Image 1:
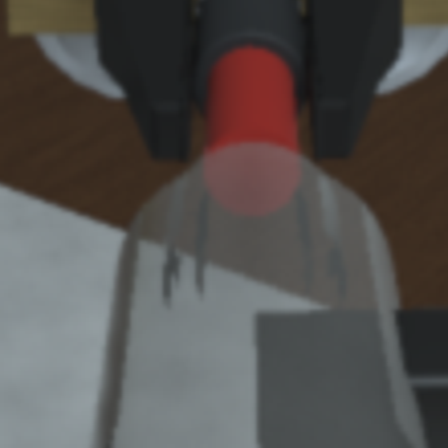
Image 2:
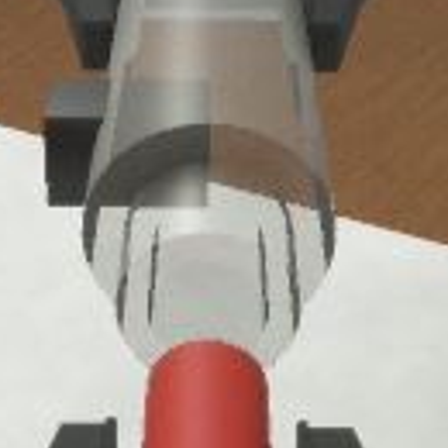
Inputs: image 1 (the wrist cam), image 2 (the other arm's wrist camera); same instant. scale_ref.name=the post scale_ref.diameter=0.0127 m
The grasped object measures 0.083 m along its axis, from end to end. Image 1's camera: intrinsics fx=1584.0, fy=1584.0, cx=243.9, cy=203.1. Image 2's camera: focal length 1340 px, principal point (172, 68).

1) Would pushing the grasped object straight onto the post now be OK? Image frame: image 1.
Yes. It's lined up and straight, so slide it straight on.
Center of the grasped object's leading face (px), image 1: (252, 219)
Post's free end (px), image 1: (252, 172)
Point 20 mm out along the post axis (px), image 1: (253, 243)
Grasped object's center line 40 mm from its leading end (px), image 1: (256, 399)
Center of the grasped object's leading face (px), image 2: (207, 312)
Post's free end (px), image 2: (207, 389)
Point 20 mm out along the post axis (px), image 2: (208, 280)
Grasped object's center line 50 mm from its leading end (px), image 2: (209, 113)
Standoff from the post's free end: 0.0136 m
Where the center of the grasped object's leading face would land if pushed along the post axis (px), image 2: (207, 389)
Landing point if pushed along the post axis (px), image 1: (252, 172)
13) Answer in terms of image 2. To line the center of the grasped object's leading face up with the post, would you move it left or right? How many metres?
0.0000 m
